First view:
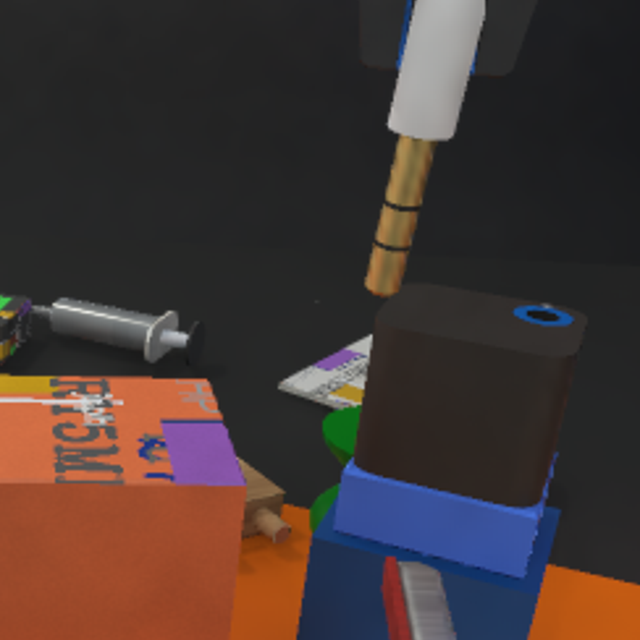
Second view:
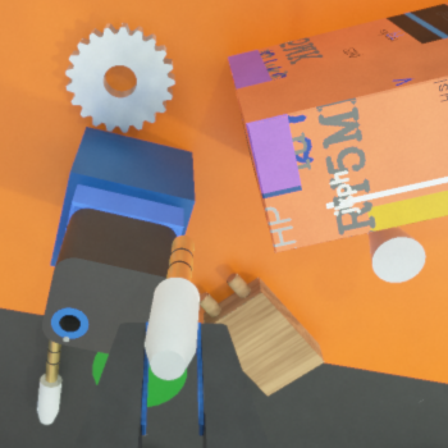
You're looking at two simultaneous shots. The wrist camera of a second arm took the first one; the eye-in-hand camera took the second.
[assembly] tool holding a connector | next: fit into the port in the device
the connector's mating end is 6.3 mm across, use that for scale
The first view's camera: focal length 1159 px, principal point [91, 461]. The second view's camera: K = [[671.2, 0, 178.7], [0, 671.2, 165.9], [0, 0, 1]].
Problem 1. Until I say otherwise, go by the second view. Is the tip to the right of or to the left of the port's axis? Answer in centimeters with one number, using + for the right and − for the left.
3.12
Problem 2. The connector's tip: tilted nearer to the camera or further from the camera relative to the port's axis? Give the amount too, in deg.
Further, 4°
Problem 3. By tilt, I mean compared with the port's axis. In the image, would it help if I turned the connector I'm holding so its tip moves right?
No
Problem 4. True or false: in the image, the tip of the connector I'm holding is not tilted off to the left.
True
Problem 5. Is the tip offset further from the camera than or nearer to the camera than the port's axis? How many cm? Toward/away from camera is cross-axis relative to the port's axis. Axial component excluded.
Nearer, 4.28 cm
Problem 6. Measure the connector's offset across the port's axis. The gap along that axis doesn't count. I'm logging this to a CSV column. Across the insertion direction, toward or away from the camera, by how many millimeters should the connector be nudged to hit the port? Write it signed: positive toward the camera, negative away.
-42.8
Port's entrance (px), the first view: [542, 315]
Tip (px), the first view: [381, 291]
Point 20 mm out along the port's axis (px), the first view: [564, 224]
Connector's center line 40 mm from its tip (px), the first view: [434, 70]
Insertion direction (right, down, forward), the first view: [-0.04, 0.89, 0.45]
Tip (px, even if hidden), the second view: [183, 244]
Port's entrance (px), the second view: [69, 323]
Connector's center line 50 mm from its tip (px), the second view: [170, 345]
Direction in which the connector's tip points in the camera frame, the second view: [0.06, -0.33, 0.94]
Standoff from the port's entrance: 1.38 cm
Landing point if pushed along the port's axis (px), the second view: [183, 221]
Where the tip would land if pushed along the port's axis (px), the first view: [369, 360]
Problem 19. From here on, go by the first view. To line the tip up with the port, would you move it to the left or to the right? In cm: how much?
Right, 3.11 cm
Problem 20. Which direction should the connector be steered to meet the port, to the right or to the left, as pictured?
It should be steered to the right.
